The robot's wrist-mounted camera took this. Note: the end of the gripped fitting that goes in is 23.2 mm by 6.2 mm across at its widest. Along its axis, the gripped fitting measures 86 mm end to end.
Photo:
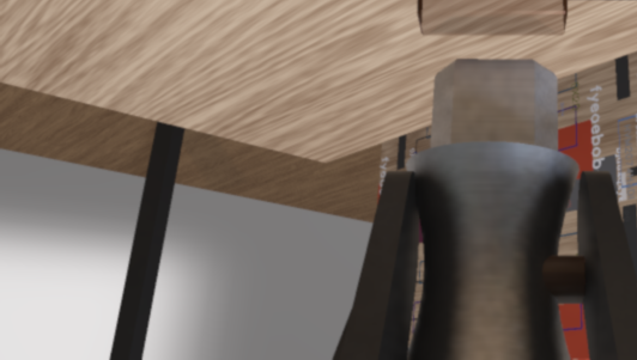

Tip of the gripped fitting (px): [495, 65]
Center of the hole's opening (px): [492, 25]
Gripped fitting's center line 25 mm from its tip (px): [492, 196]
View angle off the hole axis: 63°
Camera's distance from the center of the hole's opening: 14.2 cm
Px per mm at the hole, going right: 5.5
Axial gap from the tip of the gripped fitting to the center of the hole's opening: 5.5 mm
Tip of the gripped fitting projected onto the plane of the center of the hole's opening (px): [495, 39]
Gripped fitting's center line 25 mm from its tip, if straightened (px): [494, 198]
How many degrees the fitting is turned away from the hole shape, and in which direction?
2° counterclockwise
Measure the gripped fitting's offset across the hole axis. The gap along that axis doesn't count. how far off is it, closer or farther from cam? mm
farther, 5.8 mm
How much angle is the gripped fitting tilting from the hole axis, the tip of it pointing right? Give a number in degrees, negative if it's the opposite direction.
+1
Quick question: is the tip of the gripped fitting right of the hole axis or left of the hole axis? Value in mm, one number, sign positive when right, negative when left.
+0.5
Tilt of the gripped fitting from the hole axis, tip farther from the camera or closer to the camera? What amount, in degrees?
2° farther
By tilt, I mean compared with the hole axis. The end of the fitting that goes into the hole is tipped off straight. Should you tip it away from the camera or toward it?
toward
